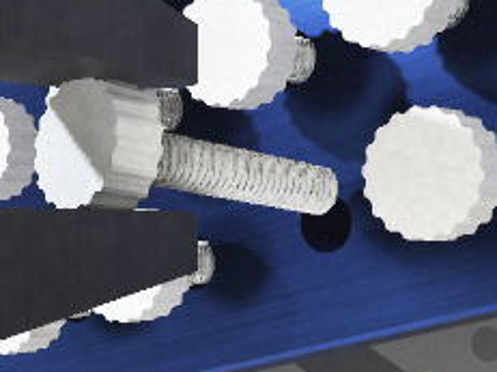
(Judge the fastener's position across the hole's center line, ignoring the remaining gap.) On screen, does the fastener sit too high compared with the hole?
Yes

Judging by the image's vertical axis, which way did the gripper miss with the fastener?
Up

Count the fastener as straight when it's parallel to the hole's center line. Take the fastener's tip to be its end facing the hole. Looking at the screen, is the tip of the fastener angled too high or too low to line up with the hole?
Too low

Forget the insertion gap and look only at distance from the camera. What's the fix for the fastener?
Move it away from the camera.

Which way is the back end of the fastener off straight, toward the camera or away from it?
Away from the camera, by 12°.

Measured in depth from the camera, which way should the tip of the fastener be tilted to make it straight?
Away from the camera

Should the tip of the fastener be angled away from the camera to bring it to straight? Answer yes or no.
yes
